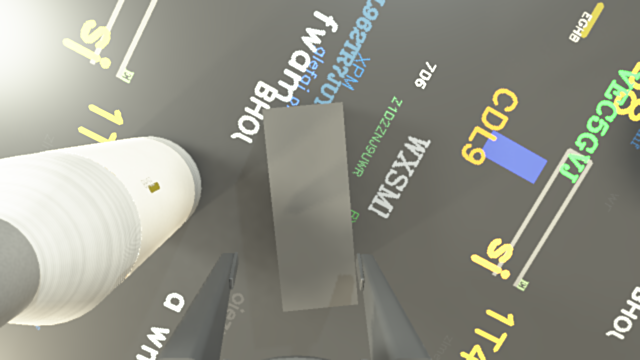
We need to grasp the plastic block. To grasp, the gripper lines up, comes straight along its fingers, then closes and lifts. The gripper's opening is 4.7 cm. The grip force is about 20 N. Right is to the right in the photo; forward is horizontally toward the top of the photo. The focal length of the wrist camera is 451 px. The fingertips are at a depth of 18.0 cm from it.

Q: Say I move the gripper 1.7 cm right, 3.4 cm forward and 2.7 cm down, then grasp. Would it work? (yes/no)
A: no

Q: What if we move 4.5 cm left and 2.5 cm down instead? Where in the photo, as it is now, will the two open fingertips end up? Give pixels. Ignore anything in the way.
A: [144, 241] and [249, 242]

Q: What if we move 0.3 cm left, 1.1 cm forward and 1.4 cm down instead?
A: [235, 222] and [345, 223]

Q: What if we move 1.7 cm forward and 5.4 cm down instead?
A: [251, 192] and [343, 193]

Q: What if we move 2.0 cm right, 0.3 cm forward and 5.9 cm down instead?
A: [290, 215] and [379, 216]

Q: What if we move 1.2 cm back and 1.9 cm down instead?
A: [244, 270] and [350, 271]

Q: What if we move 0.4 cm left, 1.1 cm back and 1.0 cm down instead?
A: [233, 274] and [344, 275]

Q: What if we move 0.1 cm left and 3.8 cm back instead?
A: [238, 347] and [352, 347]
